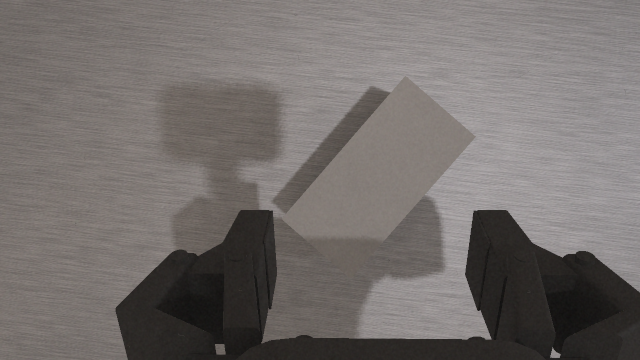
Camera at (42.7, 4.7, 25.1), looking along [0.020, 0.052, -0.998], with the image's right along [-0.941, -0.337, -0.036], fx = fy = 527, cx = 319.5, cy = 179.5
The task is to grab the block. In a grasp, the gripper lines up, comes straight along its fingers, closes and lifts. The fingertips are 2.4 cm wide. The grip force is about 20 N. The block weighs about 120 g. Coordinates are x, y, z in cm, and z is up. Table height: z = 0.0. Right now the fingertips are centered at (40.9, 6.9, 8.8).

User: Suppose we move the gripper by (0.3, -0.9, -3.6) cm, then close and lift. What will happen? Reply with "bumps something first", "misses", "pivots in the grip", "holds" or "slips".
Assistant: bumps something first

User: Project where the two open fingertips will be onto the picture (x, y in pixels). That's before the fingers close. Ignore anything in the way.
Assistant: (287, 202) and (446, 202)

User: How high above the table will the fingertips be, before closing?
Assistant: 5.2 cm
